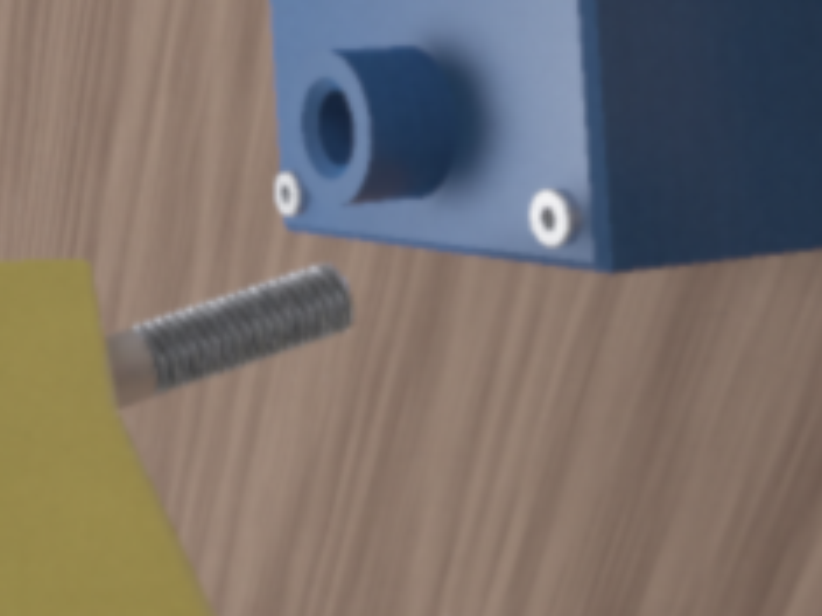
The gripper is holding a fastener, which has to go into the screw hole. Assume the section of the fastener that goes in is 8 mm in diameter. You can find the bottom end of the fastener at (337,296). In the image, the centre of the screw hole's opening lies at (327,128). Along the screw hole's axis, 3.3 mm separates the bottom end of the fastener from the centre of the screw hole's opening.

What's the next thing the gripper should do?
Swing the fastener's tail end 11 degrees up in the image and 3 degrees towards the camera, pivoting on its tip. Move the fastener 18.8 mm up in the image and 3.6 mm away from the camera. Then slide it straight in.
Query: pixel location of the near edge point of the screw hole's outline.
(347,124)
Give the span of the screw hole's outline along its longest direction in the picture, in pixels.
78 px
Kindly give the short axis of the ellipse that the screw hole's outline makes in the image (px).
40 px
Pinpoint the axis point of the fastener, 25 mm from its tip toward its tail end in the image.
(135,364)
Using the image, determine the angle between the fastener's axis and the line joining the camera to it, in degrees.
64 degrees
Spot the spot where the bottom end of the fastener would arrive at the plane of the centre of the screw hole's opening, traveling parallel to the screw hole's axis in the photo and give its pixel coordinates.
(363,293)
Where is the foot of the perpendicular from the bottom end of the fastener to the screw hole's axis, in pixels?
(301,130)
